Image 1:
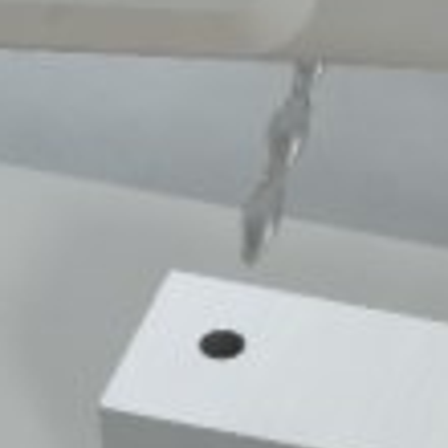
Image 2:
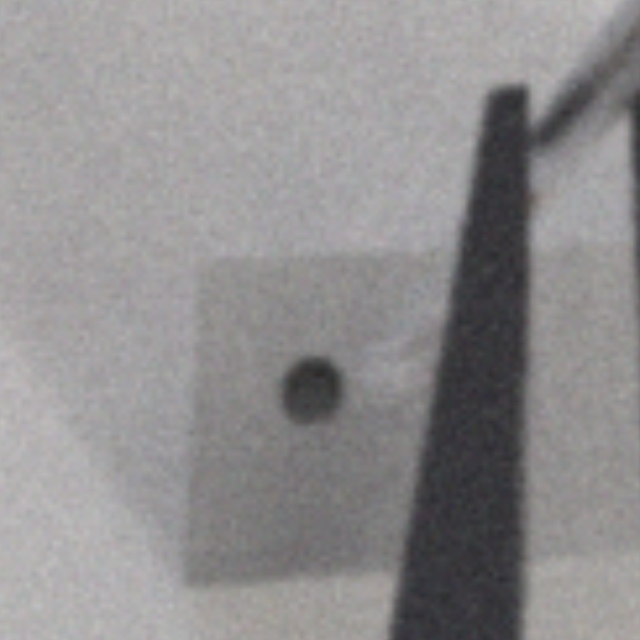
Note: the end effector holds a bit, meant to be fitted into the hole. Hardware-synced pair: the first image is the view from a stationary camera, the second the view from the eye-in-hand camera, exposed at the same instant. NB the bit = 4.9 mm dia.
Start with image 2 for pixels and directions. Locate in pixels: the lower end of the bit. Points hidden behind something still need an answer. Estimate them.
(375, 380)

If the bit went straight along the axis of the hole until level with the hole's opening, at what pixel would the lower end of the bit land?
(360, 398)

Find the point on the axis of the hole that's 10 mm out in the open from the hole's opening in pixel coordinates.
(318, 379)

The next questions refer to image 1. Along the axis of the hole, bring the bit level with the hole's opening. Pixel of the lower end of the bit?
(254, 356)

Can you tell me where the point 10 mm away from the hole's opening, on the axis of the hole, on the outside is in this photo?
(218, 283)

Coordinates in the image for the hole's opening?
(222, 344)

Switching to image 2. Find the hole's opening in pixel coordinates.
(312, 390)

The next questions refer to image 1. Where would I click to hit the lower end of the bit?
(249, 256)

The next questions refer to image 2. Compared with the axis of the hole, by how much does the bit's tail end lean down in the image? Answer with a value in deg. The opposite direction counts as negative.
-16

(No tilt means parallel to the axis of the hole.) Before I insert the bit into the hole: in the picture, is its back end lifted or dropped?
Lifted

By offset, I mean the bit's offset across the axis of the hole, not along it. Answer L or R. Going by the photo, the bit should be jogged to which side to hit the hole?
L

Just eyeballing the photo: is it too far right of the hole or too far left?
It's too far right.

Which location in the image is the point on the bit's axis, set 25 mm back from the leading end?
(472, 253)

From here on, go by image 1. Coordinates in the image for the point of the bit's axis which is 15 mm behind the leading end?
(281, 152)

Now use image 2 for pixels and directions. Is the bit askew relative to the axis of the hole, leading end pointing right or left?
left

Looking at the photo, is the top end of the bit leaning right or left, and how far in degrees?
Right, 12°

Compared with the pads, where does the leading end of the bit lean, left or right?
left

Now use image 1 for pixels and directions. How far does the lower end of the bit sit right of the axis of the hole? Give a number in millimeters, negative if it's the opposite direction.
4
